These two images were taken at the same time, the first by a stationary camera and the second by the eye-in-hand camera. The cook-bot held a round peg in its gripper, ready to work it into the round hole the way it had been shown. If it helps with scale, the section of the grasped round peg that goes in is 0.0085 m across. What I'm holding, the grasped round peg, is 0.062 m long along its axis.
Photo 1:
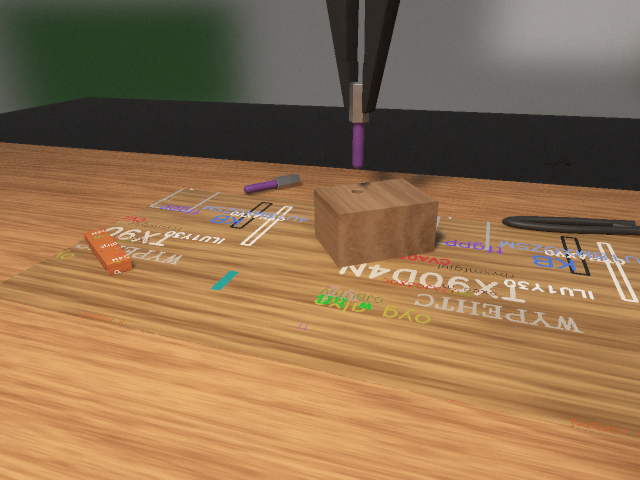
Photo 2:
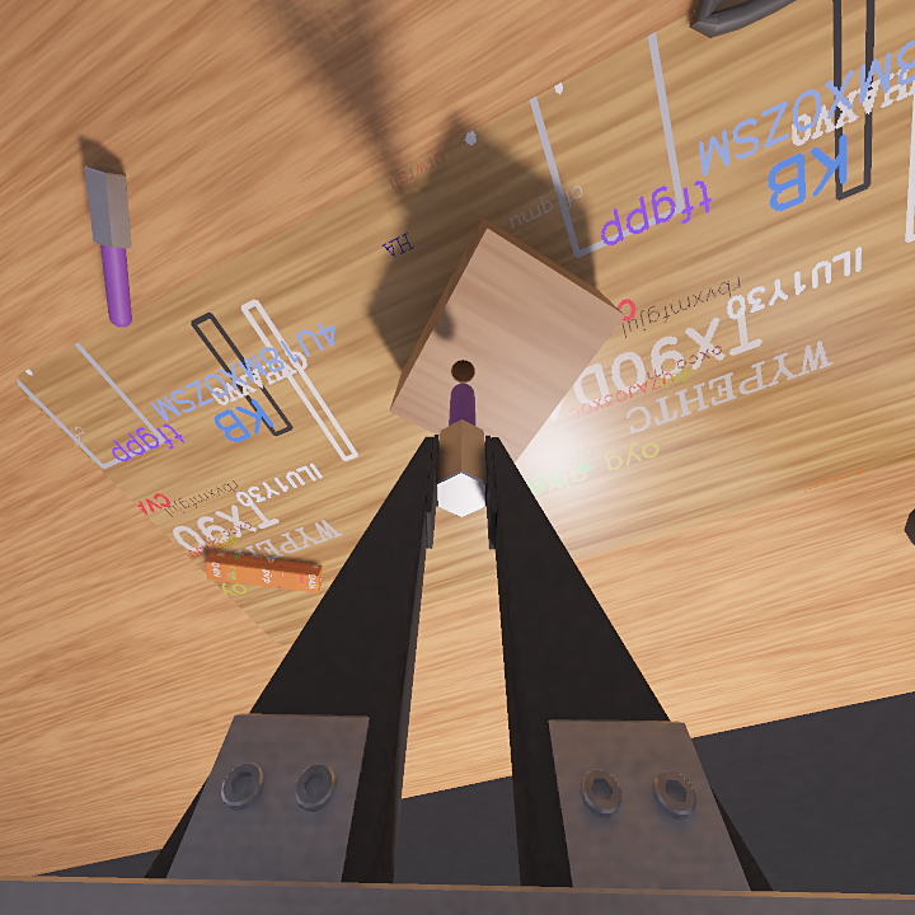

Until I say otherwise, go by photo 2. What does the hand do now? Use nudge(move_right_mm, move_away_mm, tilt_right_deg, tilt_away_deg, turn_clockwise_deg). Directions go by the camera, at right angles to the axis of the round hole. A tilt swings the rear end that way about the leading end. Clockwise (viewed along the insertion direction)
nudge(0.0, 0.0, 0, 0, 0)
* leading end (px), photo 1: (357, 168)
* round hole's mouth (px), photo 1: (357, 191)
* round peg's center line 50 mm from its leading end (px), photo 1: (359, 101)
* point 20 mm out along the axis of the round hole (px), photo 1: (357, 166)
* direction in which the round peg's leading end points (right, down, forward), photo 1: [0.01, 0.91, 0.42]
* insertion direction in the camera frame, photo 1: [0.01, 0.91, 0.42]
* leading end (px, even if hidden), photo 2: (462, 390)
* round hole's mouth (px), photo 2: (462, 371)
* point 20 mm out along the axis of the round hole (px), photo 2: (462, 392)
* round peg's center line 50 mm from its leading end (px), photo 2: (461, 467)
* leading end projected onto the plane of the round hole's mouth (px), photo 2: (462, 371)
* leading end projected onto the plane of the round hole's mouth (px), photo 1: (357, 191)
